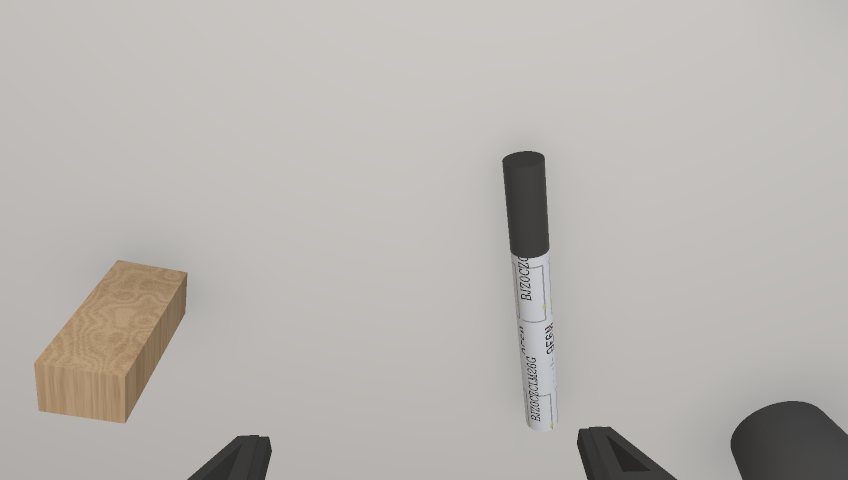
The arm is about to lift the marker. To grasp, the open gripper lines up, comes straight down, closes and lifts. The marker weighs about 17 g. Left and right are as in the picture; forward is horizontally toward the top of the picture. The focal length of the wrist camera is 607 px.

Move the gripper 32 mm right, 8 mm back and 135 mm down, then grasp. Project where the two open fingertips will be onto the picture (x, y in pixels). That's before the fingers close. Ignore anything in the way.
[423, 188] and [574, 184]

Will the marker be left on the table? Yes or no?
No

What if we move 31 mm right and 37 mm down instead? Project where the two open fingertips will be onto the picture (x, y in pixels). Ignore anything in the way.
[425, 325] and [666, 320]

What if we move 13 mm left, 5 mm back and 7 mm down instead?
[220, 432] and [506, 425]

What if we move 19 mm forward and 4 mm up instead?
[252, 386] and [596, 378]

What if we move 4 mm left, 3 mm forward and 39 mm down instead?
[286, 312] and [526, 306]

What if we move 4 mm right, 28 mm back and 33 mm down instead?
[325, 418] and [551, 413]

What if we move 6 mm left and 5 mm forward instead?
[236, 423] and [549, 416]

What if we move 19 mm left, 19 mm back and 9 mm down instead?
[205, 473] and [474, 467]
